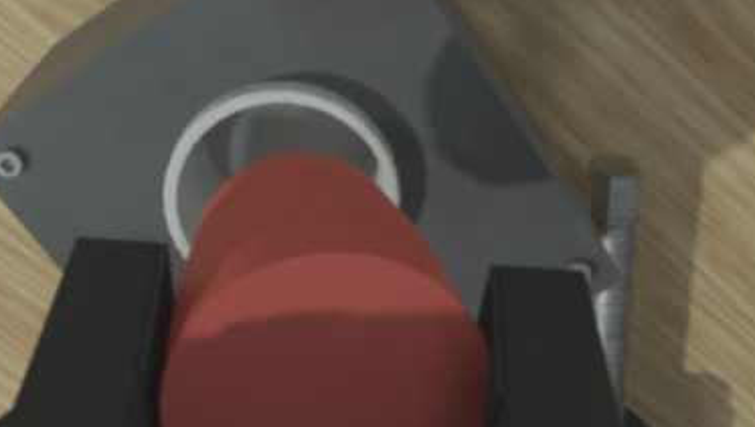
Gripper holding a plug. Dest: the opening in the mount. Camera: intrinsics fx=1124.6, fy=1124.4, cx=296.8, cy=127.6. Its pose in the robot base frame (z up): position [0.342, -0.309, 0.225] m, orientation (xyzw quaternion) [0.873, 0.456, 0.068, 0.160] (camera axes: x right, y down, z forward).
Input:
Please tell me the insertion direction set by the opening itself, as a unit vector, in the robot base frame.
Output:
[0.00, 0.00, -1.00]
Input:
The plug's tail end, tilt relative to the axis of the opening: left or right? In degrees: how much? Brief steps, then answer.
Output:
Leading end at [298, 246]
30 mm back along its center line: [322, 370]
If it were straight, that would be at [290, 369]
The difference has a component of 31.7 px right
At about 9.31 px/mm, that's 31.7 / 9.31 = 3.4 mm
Its tail end leans asin(3.4 / 30) = 7° that way, so its leading end points left
=> right, 7 degrees
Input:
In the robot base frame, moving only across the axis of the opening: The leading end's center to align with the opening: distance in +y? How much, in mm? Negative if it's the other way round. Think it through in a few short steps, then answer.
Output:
Move right ≈ -2.8 mm, along [0.63, 0.77, 0.00]
Move away from the camera ≈ 4.5 mm, along [0.77, -0.63, 0.00]
y: -2.8 × 0.77 + 4.5 × -0.63 = -5.0 mm
=> -5.0
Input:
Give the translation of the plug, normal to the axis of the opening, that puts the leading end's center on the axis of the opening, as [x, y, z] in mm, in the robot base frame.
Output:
[1.7, -5.0, 0.0]
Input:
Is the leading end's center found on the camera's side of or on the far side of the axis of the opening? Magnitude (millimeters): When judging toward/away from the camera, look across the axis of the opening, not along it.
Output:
camera's side, 4.5 mm
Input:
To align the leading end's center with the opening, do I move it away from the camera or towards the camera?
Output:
away
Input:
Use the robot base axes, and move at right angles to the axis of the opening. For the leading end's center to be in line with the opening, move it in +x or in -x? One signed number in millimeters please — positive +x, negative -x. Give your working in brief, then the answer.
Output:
Move right ≈ -2.8 mm, along [0.63, 0.77, 0.00]
Move away from the camera ≈ 4.5 mm, along [0.77, -0.63, 0.00]
x: -2.8 × 0.63 + 4.5 × 0.77 = 1.7 mm
=> 1.7
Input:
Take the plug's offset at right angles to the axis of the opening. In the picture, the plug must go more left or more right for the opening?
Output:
More left
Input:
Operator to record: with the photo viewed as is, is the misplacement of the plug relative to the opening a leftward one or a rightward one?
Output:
Rightward
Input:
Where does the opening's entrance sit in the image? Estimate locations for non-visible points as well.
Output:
[281, 203]
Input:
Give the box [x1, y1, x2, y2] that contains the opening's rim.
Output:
[175, 102, 388, 297]
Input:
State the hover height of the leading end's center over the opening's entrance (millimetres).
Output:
23.8 mm
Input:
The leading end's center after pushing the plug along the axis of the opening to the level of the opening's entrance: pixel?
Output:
[302, 177]
